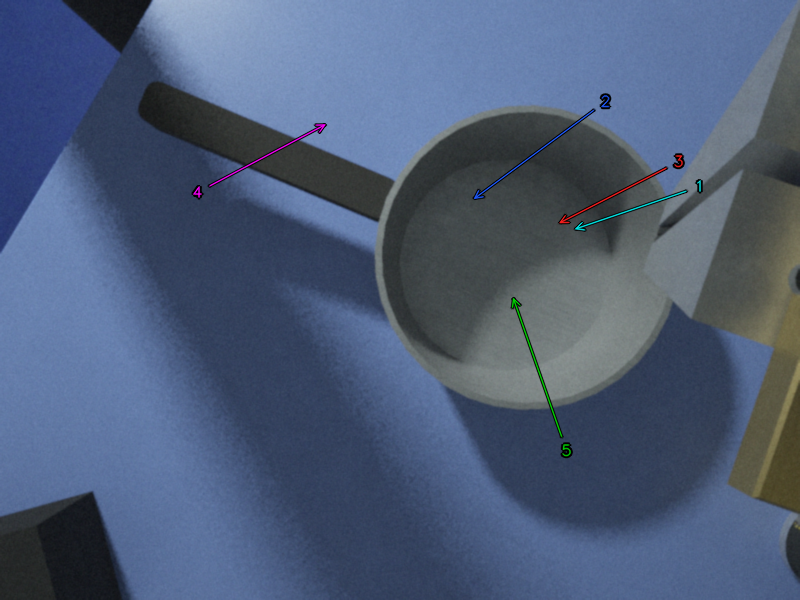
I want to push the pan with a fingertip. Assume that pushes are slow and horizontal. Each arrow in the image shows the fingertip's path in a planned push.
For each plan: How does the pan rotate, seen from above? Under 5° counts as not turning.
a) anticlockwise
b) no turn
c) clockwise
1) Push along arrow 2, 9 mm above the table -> a
